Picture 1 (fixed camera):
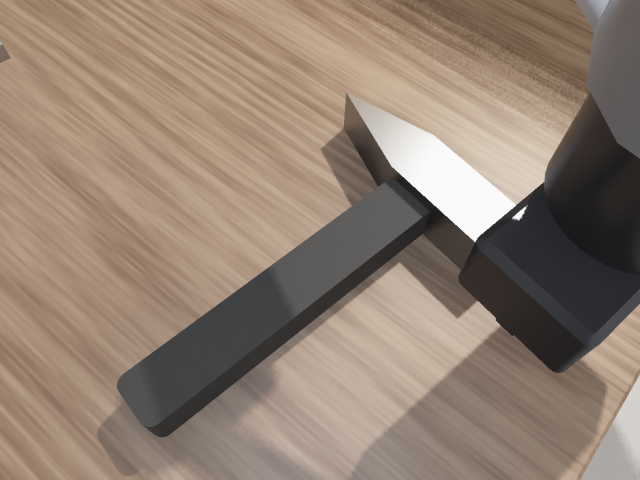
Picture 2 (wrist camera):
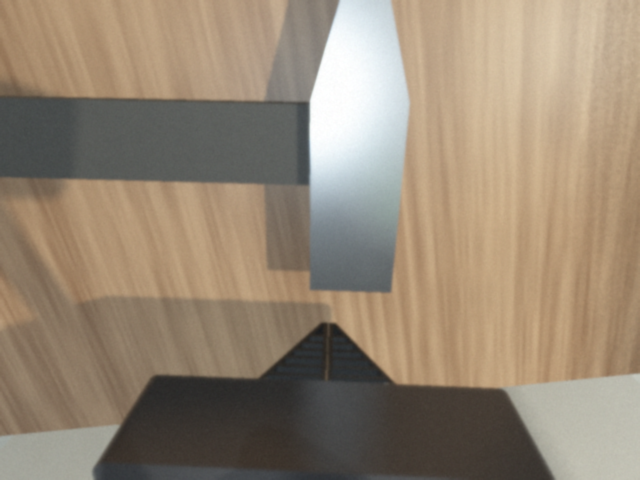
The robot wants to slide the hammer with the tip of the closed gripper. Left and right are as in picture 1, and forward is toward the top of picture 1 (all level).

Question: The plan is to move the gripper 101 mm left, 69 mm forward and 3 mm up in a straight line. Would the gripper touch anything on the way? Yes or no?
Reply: Yes
